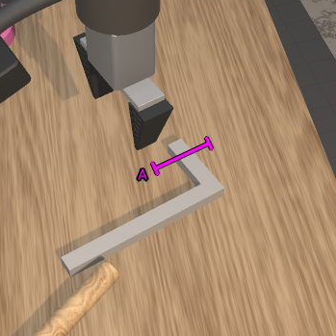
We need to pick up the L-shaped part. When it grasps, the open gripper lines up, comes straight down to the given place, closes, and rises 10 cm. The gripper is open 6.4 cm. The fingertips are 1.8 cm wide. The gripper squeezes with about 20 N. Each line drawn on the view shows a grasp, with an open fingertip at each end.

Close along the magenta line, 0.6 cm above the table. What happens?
It's held firmly, and lifts cleanly.
